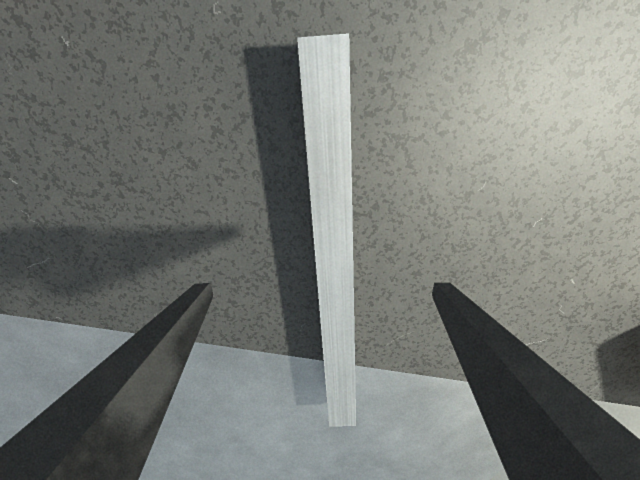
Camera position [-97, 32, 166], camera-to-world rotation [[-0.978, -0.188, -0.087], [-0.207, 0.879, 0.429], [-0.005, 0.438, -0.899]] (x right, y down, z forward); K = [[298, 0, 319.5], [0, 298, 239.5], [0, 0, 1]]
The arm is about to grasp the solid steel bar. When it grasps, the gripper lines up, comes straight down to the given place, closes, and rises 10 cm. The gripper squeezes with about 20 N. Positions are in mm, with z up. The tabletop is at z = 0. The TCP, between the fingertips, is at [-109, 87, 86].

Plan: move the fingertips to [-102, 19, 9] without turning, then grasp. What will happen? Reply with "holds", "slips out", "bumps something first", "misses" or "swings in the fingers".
swings in the fingers

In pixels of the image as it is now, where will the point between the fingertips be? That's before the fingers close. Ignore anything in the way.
[338, 68]

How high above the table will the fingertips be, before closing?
9 mm
